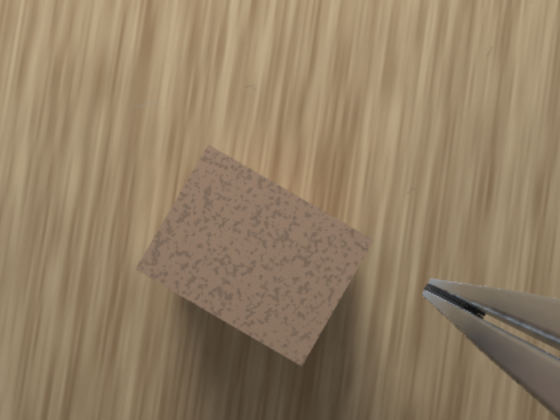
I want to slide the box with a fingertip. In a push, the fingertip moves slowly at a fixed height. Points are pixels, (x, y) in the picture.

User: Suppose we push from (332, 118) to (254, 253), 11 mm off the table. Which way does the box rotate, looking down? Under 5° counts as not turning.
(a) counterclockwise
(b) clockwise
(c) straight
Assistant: c
